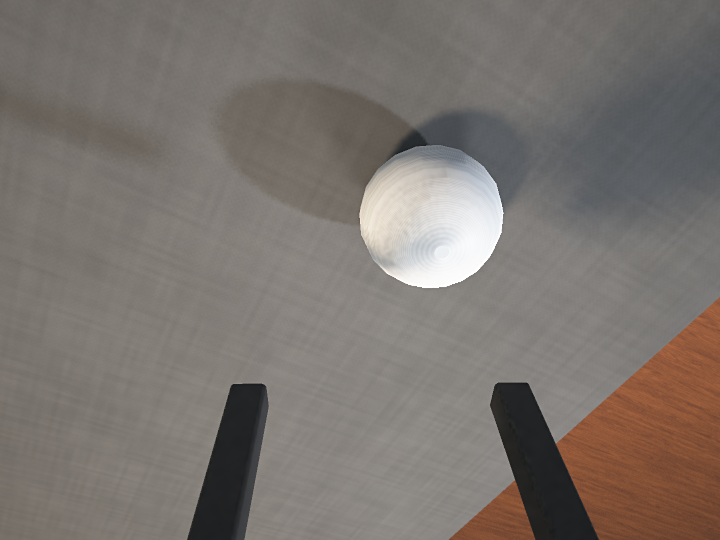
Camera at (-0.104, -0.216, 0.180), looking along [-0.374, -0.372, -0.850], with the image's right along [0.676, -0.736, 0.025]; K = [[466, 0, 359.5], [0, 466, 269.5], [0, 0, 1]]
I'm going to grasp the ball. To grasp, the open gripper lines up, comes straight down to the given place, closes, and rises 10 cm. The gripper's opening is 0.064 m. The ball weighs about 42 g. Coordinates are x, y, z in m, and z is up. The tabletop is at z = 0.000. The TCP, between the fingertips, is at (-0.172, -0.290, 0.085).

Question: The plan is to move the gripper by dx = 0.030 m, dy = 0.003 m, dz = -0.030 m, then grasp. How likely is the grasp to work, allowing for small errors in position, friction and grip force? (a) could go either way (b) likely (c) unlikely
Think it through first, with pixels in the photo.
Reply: Open fingertips: (330, 265) and (533, 266)
Their height above the table: 0.055 m
Way in: clear.
Between the pads: nothing. They close 0.004 m short of it.
Answer: c
